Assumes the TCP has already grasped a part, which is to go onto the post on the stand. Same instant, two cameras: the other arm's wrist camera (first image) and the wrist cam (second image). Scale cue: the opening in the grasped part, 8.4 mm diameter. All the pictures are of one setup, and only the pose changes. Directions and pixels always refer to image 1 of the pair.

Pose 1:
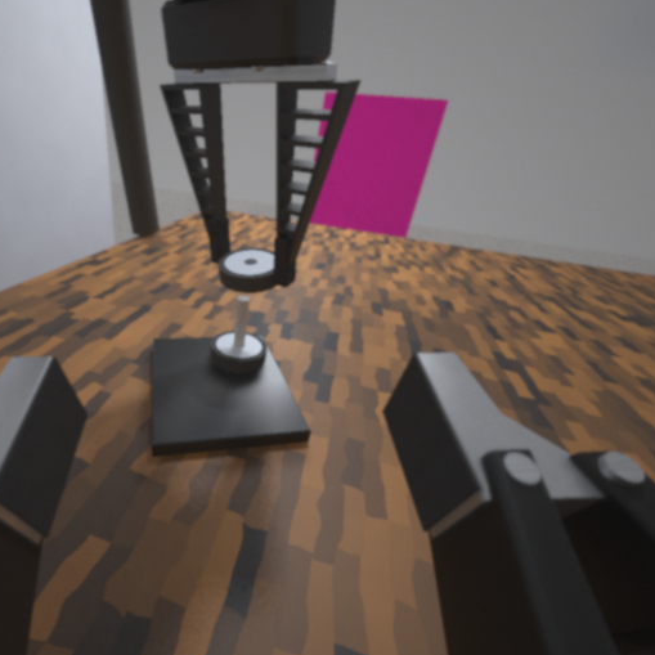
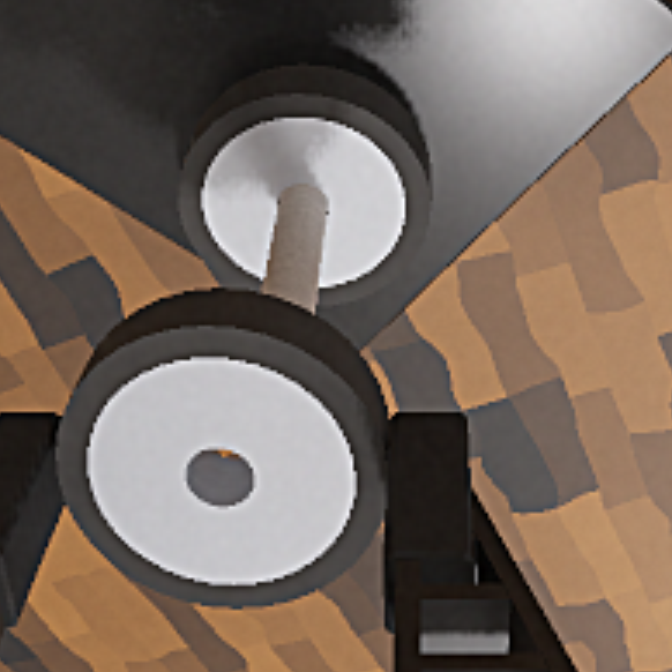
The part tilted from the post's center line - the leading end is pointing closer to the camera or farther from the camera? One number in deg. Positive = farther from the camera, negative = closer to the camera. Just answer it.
9.2
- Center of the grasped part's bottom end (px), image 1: (251, 277)

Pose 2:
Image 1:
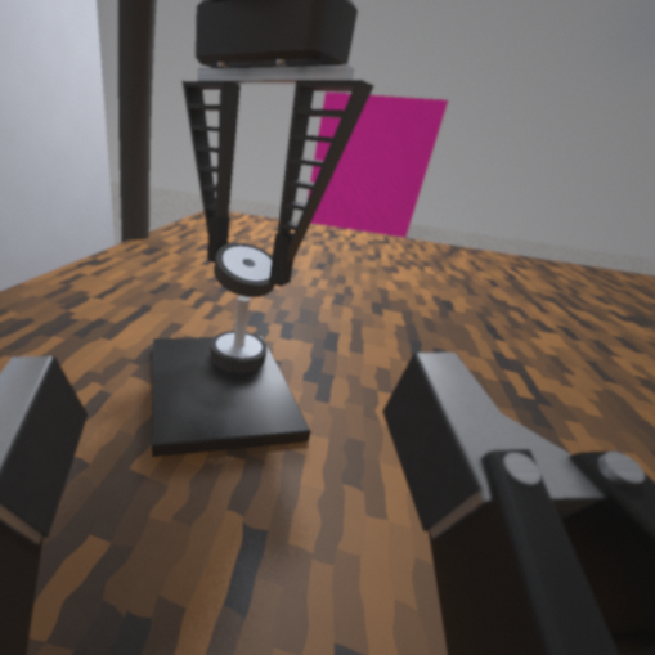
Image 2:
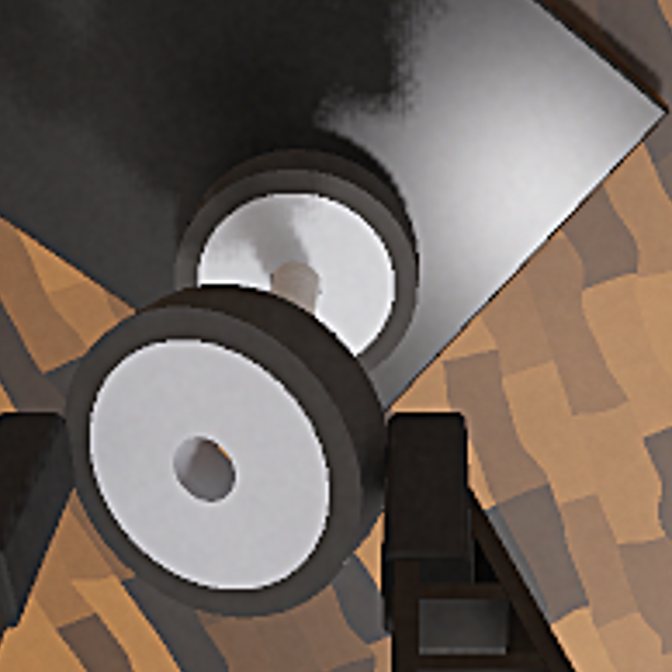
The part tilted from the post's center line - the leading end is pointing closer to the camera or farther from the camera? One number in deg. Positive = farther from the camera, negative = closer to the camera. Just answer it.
17.7
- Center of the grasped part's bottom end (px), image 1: (244, 276)
